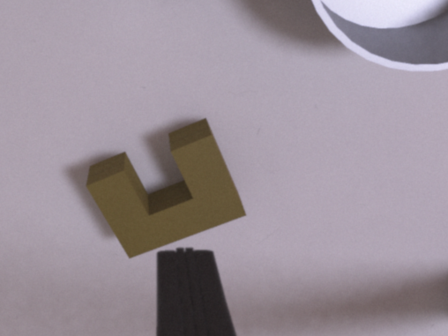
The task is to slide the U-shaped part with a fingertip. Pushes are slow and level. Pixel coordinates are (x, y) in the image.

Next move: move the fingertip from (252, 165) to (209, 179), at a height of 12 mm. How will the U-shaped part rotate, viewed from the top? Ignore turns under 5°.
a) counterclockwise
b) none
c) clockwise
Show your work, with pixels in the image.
In the image, it goes mostly left.
The center of mass is at (168, 194).
The push's line passes through the center of mass.
Pushing left, through the center of mass, slides it with almost no turn.
Answer: b
